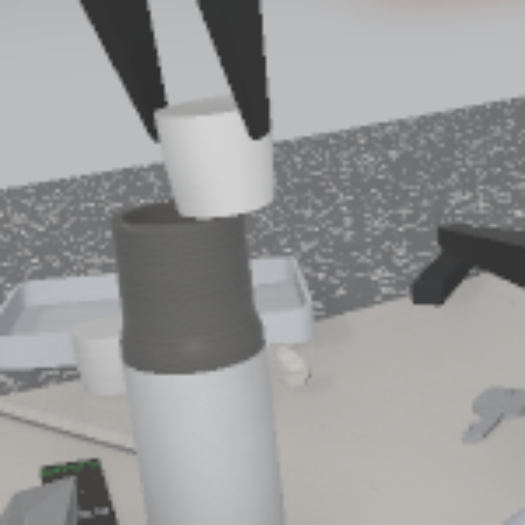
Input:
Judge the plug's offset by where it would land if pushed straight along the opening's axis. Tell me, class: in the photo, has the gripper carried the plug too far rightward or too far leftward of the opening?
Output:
It has carried it too far rightward.
